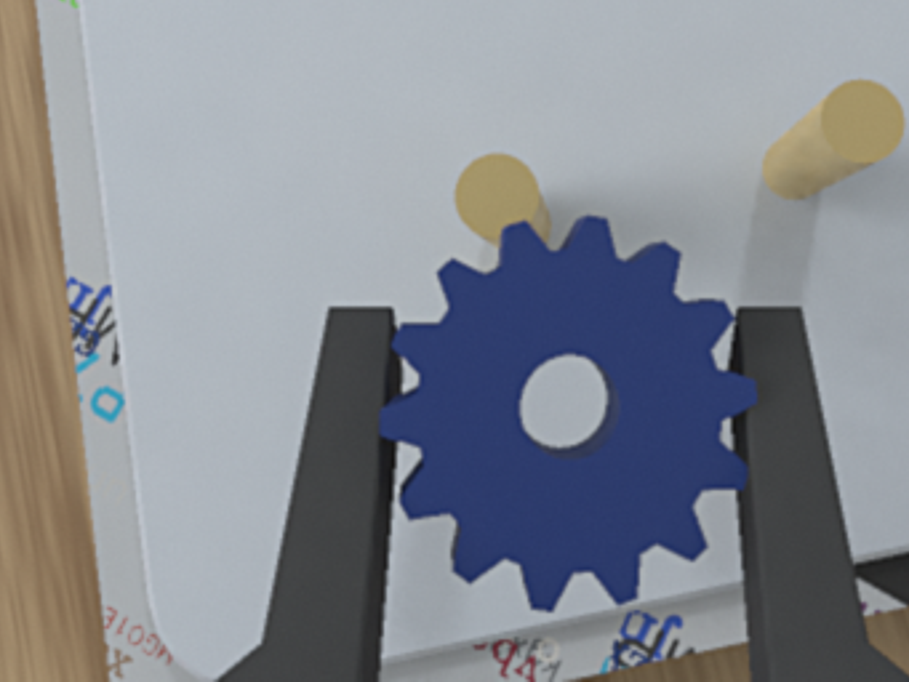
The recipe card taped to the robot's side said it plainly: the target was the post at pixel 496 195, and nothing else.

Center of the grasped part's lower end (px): (560,398)
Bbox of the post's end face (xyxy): [454, 153, 538, 239]
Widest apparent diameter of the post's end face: 86 px
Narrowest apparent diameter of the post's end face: 84 px
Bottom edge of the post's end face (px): (496,239)
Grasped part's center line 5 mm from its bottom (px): (565,402)
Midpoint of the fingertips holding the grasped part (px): (565,341)
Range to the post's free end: 14.1 cm
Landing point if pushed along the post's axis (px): (560,397)
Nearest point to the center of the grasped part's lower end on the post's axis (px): (495,194)
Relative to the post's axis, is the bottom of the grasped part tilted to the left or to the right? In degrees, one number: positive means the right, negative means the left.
-6
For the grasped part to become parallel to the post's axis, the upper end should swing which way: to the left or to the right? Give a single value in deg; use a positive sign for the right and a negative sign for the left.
-6
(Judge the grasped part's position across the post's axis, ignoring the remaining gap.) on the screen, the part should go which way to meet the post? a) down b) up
b
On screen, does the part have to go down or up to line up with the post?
Up
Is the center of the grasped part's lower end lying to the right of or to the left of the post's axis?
Right
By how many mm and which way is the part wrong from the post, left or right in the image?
5.8 mm right
